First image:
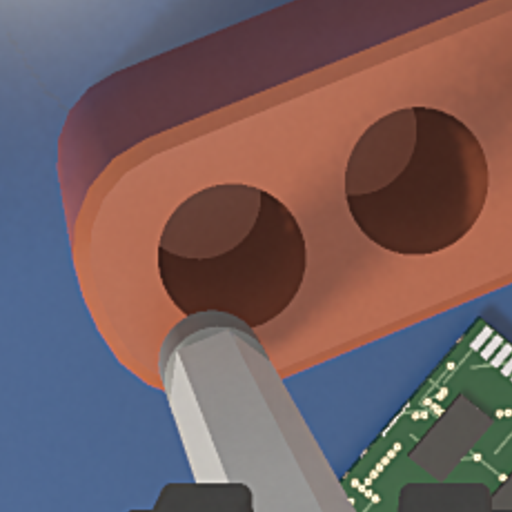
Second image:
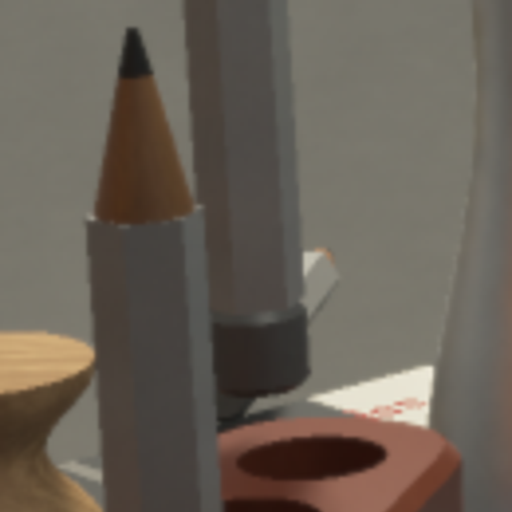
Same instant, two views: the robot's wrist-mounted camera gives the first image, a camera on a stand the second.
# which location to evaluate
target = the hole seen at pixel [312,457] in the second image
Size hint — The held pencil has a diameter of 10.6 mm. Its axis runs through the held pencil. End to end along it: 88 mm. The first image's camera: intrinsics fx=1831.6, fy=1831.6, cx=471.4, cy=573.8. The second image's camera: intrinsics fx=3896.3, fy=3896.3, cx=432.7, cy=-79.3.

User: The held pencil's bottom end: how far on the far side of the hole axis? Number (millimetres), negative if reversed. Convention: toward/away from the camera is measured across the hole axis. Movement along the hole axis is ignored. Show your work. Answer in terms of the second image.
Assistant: The second image: leading end at (259, 385), hole at (312, 457)
The first image: leading end at (210, 359), hole at (232, 258)
Let g be the gap along the axis, d the offset away from the second image's camera, and s the offset to the right in the second image
s ≈ -4.9 mm
In the second image it looks 7.6 mm out along the axis: 0.96 g + 0.29 d = 7.6
In the first image it looks -7.0 mm across the axis (right is positive): -0.97 d - 0.23 s = -7.0
Solving: g = 5.4 mm, d = 8.4 mm
So: 8.4
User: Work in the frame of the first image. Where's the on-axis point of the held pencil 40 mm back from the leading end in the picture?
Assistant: (265, 481)
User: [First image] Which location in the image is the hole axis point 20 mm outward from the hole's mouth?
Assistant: (257, 302)
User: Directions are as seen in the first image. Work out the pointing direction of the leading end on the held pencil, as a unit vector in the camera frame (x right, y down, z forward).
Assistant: [-0.24, -0.35, 0.90]
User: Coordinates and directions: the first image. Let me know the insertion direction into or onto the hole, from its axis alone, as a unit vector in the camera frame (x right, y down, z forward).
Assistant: [-0.23, -0.36, 0.90]
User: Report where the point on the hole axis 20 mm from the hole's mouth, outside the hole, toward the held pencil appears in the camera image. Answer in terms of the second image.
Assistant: (300, 263)
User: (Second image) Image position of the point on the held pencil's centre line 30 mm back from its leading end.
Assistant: (241, 97)
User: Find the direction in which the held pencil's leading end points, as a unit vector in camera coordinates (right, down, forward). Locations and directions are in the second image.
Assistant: [0.05, 0.98, 0.17]
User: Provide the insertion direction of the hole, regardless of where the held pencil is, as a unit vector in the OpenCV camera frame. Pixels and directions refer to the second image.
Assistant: [0.05, 0.99, 0.16]
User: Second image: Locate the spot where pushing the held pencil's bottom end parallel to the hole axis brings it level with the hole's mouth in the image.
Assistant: (262, 437)
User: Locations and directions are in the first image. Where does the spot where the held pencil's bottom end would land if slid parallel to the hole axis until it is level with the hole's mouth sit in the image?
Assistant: (204, 346)
